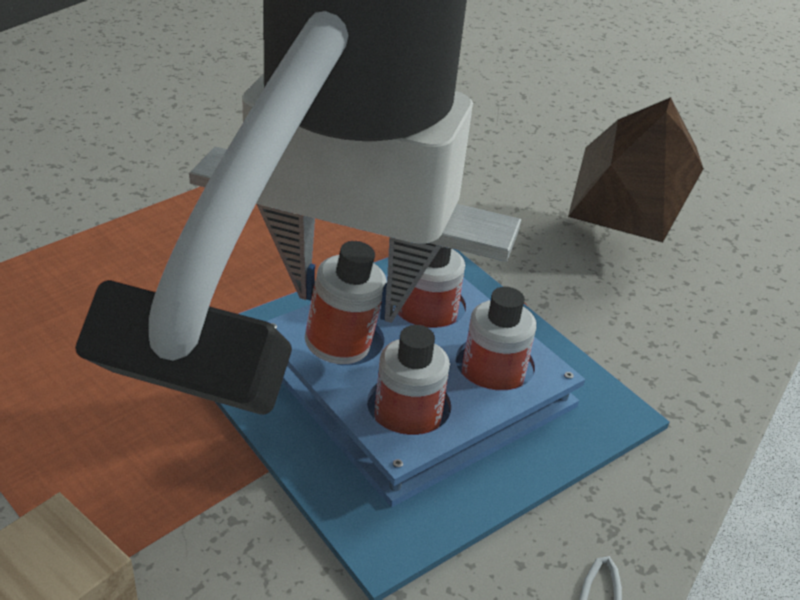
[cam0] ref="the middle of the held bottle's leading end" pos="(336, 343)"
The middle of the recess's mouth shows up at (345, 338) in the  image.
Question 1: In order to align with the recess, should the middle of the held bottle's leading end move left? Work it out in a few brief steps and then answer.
Bottom at (336, 343), recess at (345, 338)
Gap along the axis ≈ 12.4 mm
Pushed straight in, it lands at (335, 363)
Its miss has a component of 8.1 px left
Scale that way ≈ 2.15 px/mm
Offset = 8.1 / 2.15 = 3.8 mm
=> no
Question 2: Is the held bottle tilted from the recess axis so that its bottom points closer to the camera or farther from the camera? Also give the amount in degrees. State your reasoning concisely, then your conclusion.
Bottom at (336, 343)
50 mm back along its center line: (356, 258)
If it were straight, that would be at (341, 254)
The difference has a component of 2.2 px closer to the camera
At about 1.43 px/mm, that's 2.2 / 1.43 = 1.5 mm
Its tail end leans asin(1.5 / 50) = 2° that way, so its bottom points farther from the camera
=> farther, 2°
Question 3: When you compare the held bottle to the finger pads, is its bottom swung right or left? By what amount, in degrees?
left, 8°
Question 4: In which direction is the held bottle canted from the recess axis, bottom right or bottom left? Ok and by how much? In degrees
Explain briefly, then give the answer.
Bottom at (336, 343)
50 mm back along its center line: (356, 258)
If it were straight, that would be at (341, 254)
The difference has a component of 15.4 px right
At about 2.41 px/mm, that's 15.4 / 2.41 = 6.4 mm
Its tail end leans asin(6.4 / 50) = 7° that way, so its bottom points left
=> left, 7°
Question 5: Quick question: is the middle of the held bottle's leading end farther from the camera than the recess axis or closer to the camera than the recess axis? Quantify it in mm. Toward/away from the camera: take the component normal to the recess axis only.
closer, 17.8 mm
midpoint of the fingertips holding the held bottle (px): (346, 307)
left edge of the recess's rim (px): (305, 336)
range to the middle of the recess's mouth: 44.7 cm
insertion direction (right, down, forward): [-0.08, 0.77, 0.63]
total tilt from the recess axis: 8°
